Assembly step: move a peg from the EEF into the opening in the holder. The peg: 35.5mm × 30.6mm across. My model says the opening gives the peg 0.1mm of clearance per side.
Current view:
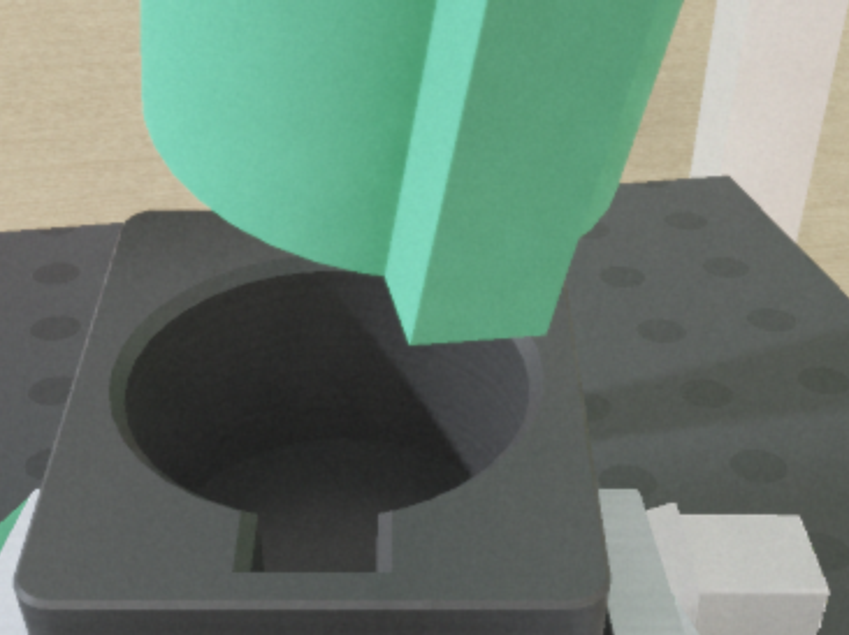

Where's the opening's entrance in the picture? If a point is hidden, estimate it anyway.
(327, 371)

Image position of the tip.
(387, 113)

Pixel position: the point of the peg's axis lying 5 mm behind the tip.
(399, 42)

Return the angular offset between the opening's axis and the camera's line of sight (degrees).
53 degrees

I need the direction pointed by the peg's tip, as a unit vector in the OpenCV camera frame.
[-0.16, 0.58, 0.79]

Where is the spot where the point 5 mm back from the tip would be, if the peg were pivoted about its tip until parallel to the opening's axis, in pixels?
(386, 35)

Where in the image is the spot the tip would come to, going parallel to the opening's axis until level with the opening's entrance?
(391, 383)

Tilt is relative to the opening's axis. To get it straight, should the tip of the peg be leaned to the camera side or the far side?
Lean it 9° to the camera side.

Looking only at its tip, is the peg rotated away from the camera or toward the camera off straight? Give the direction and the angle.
Away from the camera, 9°

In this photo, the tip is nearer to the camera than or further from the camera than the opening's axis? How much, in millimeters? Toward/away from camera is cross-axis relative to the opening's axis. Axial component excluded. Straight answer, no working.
nearer, 2 mm

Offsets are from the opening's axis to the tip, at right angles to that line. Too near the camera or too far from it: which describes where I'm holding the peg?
Too near the camera.

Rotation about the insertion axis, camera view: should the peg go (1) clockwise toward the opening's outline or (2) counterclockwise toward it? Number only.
1

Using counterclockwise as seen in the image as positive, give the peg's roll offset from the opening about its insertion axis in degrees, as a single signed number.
16

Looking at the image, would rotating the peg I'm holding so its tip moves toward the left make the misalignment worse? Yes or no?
Yes

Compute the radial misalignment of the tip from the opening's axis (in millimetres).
5 mm
